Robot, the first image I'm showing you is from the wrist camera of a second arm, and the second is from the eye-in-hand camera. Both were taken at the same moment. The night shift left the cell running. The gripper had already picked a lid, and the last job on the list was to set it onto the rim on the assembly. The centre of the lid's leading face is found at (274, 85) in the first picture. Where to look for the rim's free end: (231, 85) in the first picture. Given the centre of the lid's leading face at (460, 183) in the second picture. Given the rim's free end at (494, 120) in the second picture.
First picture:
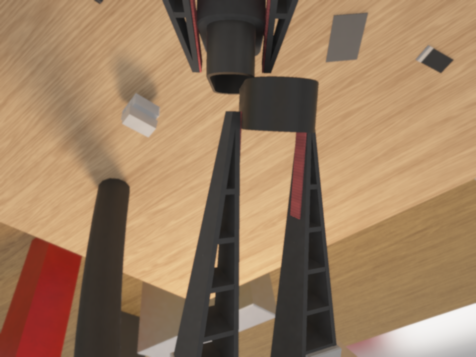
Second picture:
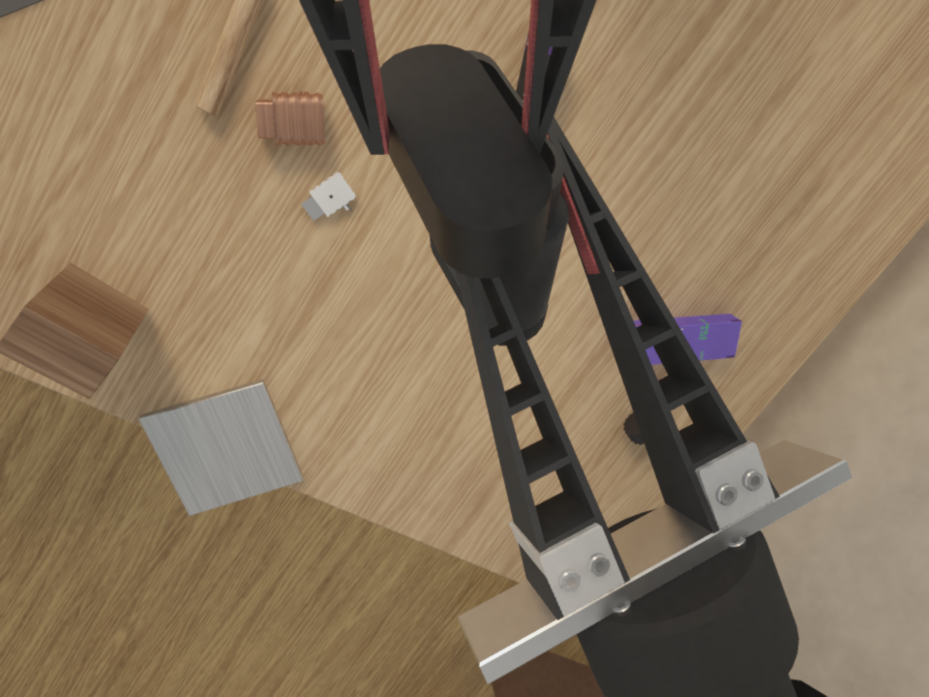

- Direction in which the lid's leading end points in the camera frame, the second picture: [0.02, 0.47, 0.88]
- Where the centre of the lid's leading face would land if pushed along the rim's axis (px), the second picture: (460, 190)
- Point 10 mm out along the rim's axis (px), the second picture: (496, 87)

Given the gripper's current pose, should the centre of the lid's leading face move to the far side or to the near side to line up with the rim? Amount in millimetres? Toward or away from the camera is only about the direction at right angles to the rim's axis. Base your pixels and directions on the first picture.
12.8 mm to the far side

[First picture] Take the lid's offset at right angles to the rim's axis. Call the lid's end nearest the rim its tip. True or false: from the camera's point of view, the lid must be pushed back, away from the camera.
True
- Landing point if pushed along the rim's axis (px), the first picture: (274, 78)
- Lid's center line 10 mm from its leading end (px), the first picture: (272, 114)

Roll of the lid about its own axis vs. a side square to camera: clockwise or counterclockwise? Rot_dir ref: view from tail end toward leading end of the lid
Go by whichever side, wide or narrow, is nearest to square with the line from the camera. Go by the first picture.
Clockwise

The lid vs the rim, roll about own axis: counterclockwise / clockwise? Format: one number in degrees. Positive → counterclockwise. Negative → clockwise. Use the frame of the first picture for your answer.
-3

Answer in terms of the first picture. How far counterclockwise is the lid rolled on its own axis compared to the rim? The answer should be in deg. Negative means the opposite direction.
-3
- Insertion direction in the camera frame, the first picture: [0.01, -1.00, -0.08]

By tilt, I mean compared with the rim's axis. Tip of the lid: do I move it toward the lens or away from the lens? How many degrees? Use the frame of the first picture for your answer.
Away from the lens, 5°

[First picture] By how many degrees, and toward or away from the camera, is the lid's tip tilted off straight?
5 degrees, toward the camera.
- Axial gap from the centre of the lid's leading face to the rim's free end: 2.4 mm

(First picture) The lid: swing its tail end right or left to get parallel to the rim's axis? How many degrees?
2 degrees right

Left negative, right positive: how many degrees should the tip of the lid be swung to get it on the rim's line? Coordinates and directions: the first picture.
-2°
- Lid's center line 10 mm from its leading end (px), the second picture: (459, 148)

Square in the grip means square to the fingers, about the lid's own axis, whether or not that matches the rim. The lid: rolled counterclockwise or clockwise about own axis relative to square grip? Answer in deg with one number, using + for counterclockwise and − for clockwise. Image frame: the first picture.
+23
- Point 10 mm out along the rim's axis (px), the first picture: (231, 111)
